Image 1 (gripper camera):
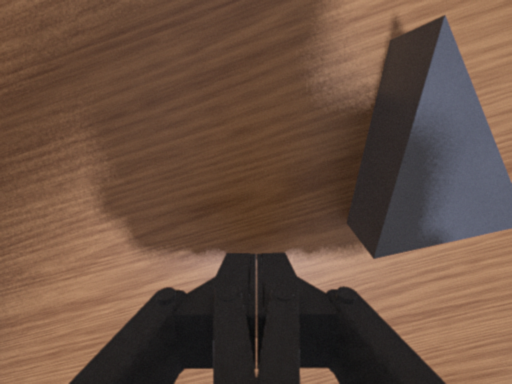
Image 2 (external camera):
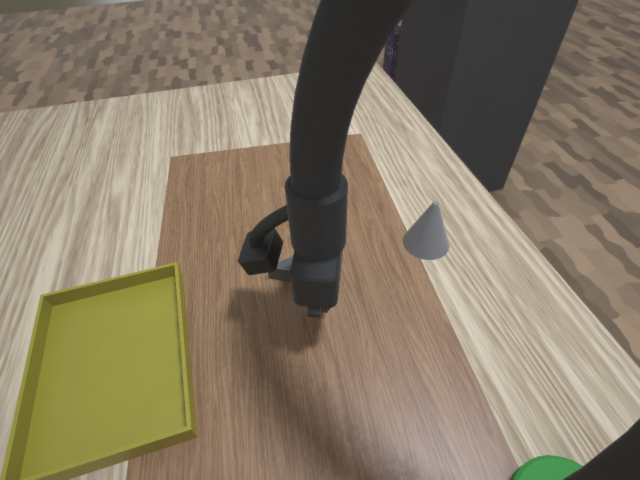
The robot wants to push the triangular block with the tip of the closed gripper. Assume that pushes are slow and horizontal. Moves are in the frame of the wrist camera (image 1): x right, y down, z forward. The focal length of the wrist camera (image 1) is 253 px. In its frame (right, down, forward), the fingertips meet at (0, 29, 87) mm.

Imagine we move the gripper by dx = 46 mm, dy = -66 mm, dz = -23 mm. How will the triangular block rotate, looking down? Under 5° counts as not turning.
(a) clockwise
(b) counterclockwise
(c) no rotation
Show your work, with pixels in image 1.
The push goes from (256, 275) to (440, 43).
In image 1, it goes mostly up.
The center of mass is at (420, 169). Projected to the push's height, it's at (428, 172).
The push's line passes left of the center of mass.
Pushing up, left of the center of mass, turns it clockwise.
Answer: a

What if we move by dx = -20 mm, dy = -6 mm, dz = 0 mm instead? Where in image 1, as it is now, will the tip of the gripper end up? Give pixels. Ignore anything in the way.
(198, 258)

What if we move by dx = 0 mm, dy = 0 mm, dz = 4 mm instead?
(256, 271)
